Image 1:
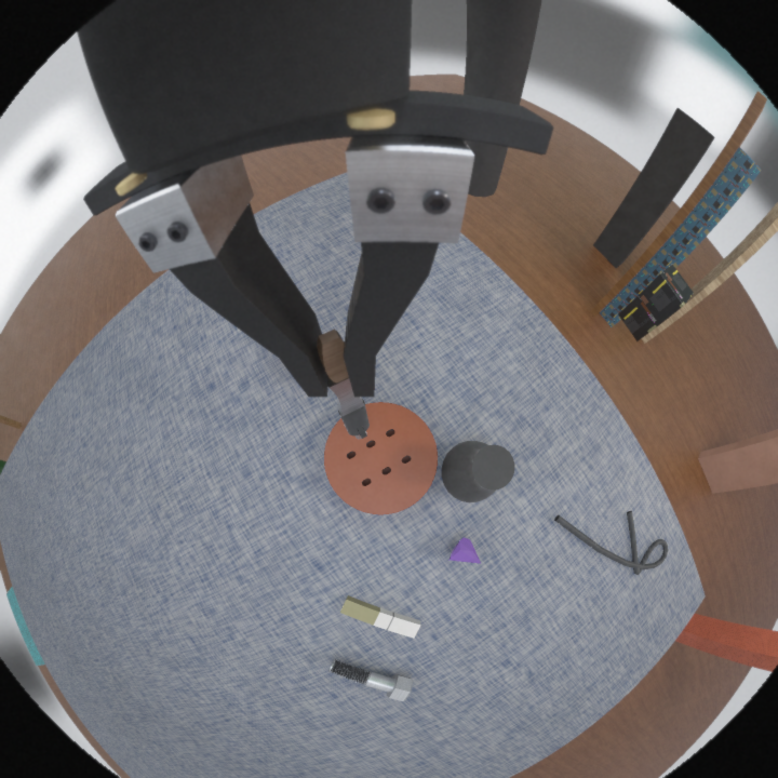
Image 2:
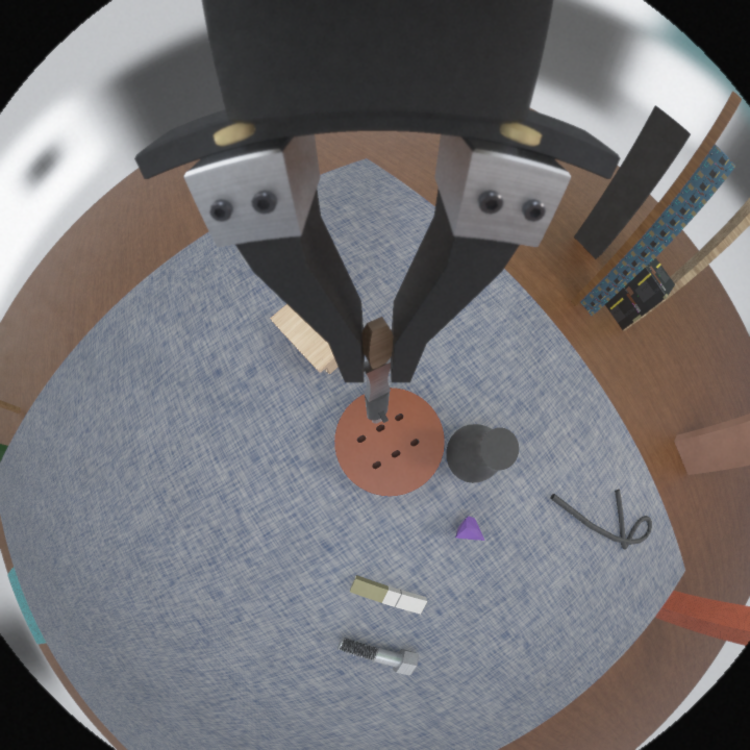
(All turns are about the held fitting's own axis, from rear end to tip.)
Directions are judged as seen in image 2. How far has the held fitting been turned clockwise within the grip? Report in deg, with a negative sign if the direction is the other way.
-28

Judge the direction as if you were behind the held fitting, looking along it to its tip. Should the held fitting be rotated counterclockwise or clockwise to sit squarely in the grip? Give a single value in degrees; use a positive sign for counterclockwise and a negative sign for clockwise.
-28

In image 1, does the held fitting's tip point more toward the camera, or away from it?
away

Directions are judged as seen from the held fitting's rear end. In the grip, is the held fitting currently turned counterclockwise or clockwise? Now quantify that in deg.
counterclockwise, 28 degrees

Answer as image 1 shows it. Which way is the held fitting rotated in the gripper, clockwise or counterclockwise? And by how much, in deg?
counterclockwise, 28 degrees
